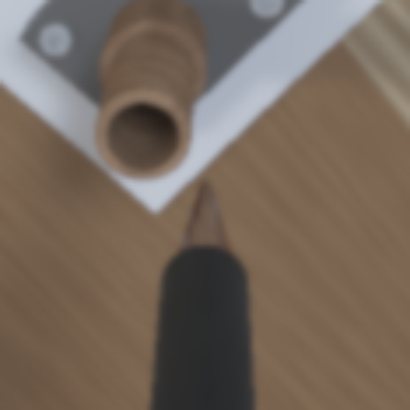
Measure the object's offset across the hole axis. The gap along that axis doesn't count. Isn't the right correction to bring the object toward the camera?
No
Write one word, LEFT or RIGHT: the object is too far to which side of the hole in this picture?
RIGHT
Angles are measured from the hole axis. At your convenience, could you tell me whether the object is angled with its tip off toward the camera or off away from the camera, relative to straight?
Away
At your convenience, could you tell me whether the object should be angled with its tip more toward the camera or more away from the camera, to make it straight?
Toward
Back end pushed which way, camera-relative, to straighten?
Away from the camera.
